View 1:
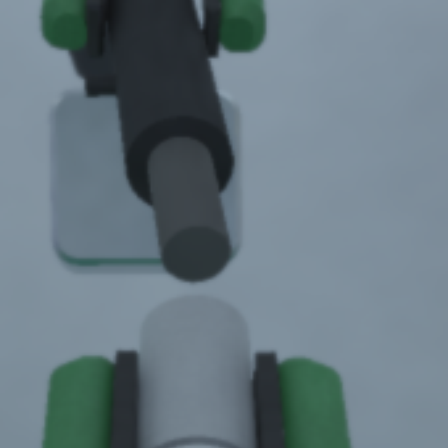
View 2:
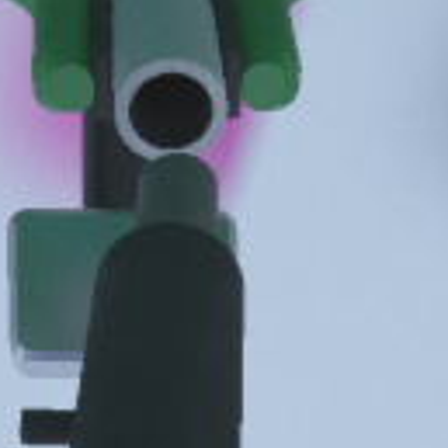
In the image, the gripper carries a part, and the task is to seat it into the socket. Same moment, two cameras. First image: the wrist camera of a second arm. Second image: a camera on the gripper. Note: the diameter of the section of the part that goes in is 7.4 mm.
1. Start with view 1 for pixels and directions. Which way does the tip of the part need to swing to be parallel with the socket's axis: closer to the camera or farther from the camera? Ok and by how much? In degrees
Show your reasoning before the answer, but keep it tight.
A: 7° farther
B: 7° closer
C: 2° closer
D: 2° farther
Tip at (196, 255)
50 mm back along its center line: (156, 37)
If it were straight, that would be at (191, 21)
The difference has a component of 14.0 px farther from the camera
At about 7.02 px/mm, that's 14.0 / 7.02 = 2.0 mm
Its tail end leans asin(2.0 / 50) = 2° that way, so its tip points closer to the camera
Answer: D
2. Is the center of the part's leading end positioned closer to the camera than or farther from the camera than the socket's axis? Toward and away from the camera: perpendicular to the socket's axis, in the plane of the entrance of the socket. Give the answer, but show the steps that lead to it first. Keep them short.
Tip at (196, 255), socket at (194, 337)
Gap along the axis ≈ 10.2 mm
Pushed straight in, it lands at (197, 320)
Its miss has a component of 16.5 px closer to the camera
Scale that way ≈ 7.71 px/mm
Offset = 16.5 / 7.71 = 2.1 mm
Answer: Closer
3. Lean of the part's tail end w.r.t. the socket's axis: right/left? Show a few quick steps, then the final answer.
Tip at (196, 255)
50 mm back along its center line: (156, 37)
If it were straight, that would be at (191, 21)
The difference has a component of 36.0 px left
At about 7.49 px/mm, that's 36.0 / 7.49 = 4.8 mm
Its tail end leans asin(4.8 / 50) = 6° that way, so its tip points right
Answer: Left
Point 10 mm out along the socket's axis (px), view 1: (193, 272)
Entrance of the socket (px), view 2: (171, 111)
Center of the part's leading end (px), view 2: (178, 187)
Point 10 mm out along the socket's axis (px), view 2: (176, 165)
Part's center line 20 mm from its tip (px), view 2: (168, 306)
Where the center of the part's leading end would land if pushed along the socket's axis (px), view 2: (173, 132)
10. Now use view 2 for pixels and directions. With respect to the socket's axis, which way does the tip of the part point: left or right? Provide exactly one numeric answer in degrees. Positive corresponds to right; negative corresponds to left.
+5
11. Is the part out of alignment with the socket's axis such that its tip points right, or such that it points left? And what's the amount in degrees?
5° right
